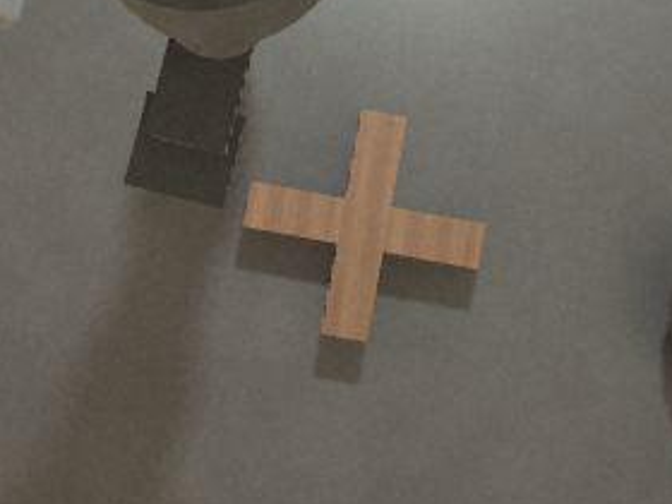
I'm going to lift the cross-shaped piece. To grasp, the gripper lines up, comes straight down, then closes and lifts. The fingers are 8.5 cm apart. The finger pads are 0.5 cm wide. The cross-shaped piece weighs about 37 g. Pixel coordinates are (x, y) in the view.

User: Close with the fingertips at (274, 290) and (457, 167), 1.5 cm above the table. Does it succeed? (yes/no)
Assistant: yes
